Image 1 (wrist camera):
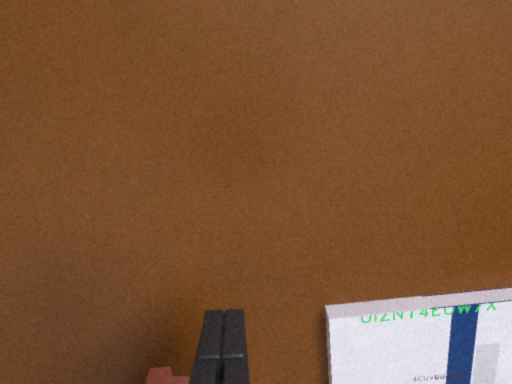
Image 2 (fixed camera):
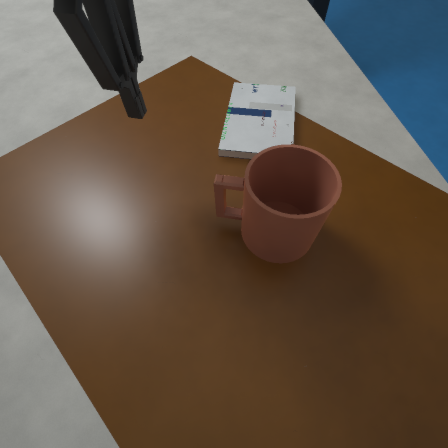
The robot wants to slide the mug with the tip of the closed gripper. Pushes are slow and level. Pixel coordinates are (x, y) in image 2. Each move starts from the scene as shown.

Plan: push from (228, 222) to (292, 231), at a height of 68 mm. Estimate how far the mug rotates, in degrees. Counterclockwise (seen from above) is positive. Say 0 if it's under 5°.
24

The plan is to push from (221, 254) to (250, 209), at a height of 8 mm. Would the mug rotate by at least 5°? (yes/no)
yes
